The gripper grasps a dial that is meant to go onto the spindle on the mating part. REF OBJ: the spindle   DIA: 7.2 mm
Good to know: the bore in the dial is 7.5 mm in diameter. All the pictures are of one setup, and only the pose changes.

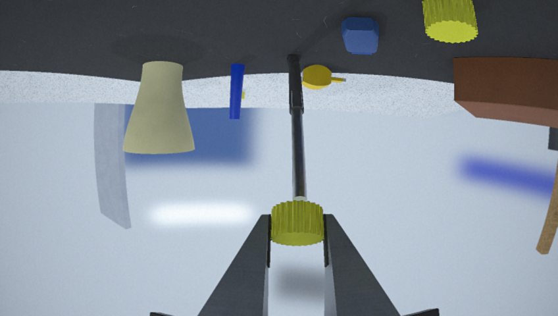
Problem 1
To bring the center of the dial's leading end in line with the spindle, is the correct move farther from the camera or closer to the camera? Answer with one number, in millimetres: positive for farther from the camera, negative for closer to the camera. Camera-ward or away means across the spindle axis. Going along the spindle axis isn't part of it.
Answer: 0.8
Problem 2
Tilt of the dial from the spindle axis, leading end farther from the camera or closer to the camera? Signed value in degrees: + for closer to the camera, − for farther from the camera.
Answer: 1

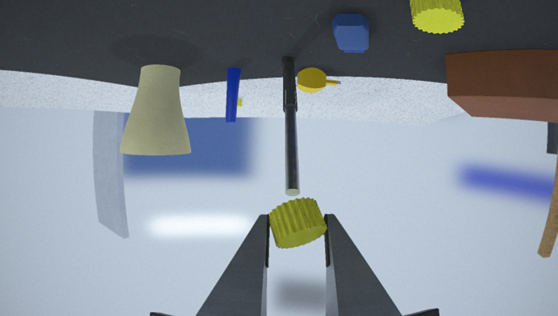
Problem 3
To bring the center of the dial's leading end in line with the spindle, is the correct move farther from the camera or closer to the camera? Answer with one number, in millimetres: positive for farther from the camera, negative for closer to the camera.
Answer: -2.9
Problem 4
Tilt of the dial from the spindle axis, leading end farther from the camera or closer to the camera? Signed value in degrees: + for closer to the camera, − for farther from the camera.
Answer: 1

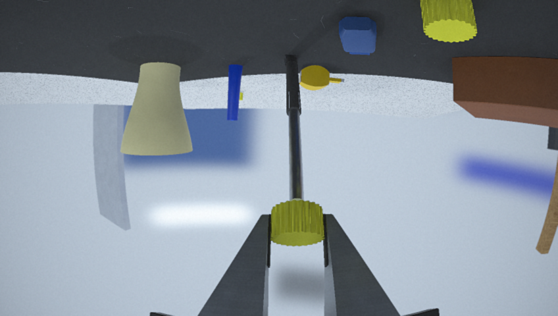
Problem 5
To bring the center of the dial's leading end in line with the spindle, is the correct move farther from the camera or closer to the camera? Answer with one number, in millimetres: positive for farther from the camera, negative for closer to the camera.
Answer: 0.0
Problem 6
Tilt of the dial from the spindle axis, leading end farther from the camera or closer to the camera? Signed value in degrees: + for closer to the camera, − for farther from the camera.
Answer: 0

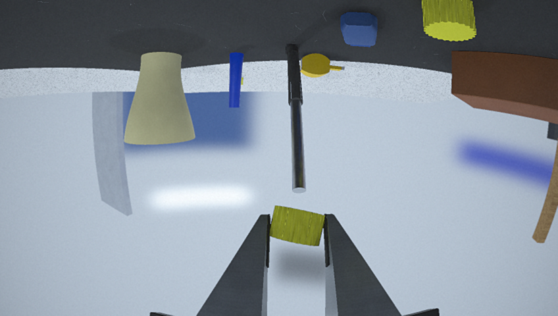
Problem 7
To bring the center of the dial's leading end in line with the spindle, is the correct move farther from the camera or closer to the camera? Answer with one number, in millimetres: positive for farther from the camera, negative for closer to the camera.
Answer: 5.2
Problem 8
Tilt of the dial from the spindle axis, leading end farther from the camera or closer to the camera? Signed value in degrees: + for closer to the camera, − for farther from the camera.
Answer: 15

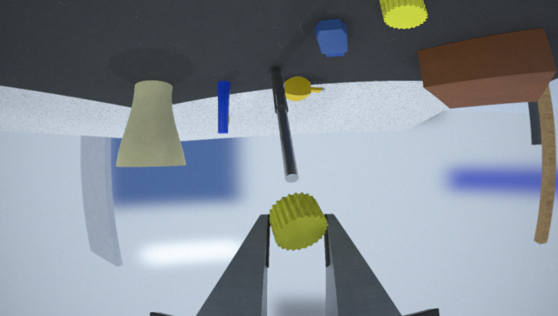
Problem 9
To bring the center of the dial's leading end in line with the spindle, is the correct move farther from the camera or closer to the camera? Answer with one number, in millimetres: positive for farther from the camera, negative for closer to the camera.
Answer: -1.1
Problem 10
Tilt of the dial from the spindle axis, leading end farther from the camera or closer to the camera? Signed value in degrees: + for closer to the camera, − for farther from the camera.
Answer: -11

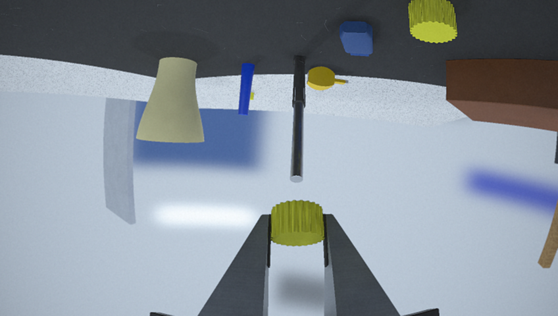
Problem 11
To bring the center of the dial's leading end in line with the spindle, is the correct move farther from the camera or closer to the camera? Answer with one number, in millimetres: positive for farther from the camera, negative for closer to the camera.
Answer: 6.3
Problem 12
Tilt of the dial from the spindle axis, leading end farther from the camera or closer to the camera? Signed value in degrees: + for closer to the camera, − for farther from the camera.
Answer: 1

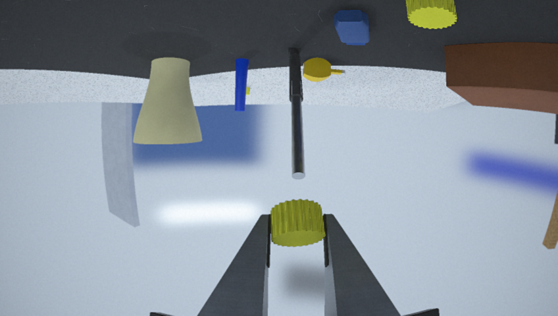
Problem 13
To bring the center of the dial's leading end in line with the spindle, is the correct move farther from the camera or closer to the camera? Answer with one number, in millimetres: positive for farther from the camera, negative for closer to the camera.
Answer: 3.3
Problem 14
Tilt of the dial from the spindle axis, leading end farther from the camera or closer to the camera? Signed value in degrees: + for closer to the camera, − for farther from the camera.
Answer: -2

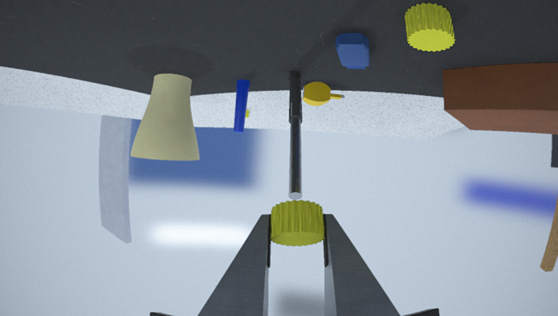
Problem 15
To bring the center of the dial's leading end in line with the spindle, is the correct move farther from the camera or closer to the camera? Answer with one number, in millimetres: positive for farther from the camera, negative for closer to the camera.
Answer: 6.3
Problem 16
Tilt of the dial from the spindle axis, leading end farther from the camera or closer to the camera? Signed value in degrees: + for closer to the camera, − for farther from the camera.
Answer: 6
